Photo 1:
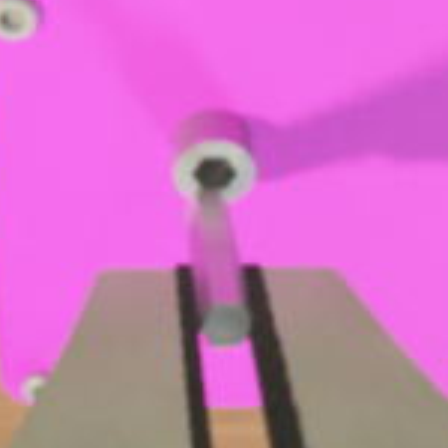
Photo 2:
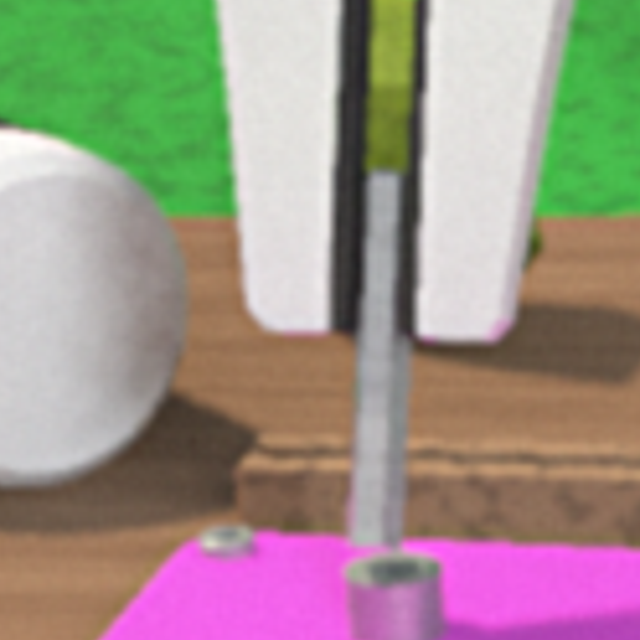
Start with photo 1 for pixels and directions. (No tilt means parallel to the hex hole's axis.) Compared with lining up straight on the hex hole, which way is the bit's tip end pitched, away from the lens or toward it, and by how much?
Away from the lens, 21°
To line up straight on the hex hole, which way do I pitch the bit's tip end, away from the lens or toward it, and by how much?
Toward the lens, 21°
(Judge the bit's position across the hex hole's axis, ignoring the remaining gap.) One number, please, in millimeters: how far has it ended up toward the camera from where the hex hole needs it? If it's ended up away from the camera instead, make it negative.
-2.4 mm
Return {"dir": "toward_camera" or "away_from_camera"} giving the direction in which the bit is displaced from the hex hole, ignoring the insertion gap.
{"dir": "away_from_camera"}
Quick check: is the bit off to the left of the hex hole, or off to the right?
It's off to the left.
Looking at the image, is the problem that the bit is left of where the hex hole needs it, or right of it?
It's left of it.
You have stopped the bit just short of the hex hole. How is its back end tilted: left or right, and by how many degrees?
Right, 2°
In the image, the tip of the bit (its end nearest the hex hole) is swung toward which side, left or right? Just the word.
left
